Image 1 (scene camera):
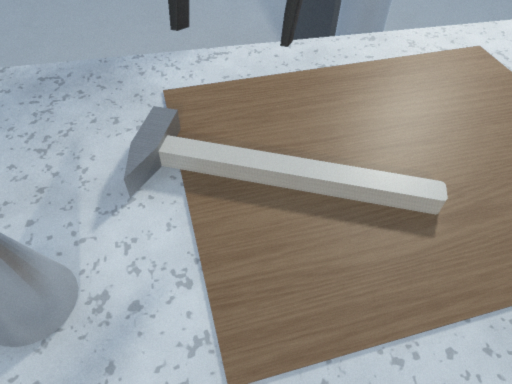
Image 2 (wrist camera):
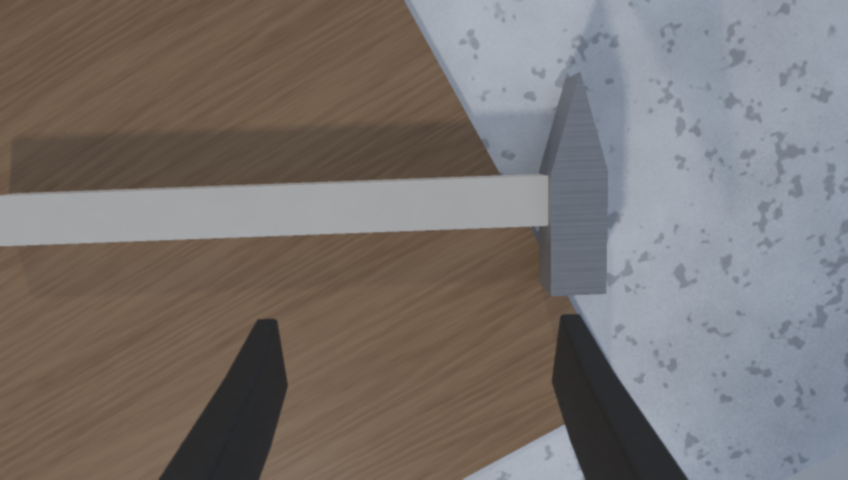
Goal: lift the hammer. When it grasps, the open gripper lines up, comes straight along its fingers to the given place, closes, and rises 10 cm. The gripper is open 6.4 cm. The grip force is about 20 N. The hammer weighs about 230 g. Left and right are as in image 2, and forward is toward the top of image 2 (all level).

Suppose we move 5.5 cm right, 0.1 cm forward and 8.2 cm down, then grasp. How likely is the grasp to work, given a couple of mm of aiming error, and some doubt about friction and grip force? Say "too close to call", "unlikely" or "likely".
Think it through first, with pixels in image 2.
Open fingertips: [478, 274] and [647, 272]
Their height above the table: 0.9 cm
Way in: clear.
The fingers overlap it by 1.2 cm from their tips.
Width at the pads: 1.9 cm
Once gripped, the pads press on it head-on.
Weight: about 230 g
Center of mass: [527, 206]
The pads can hold that.
Answer: likely
